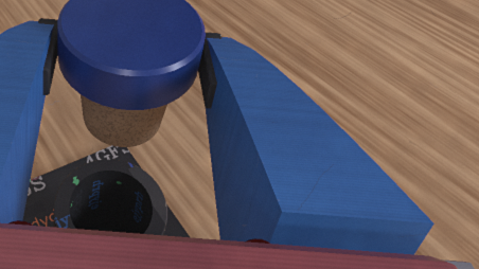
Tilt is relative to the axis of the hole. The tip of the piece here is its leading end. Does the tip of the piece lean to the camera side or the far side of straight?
It leans to the far side, by 3°.
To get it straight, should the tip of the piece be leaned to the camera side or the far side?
Lean it 3° to the camera side.
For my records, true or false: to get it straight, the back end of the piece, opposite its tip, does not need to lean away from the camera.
False
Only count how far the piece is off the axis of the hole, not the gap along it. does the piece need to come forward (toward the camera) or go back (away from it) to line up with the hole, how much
forward, 6.3 mm
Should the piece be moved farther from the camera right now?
No
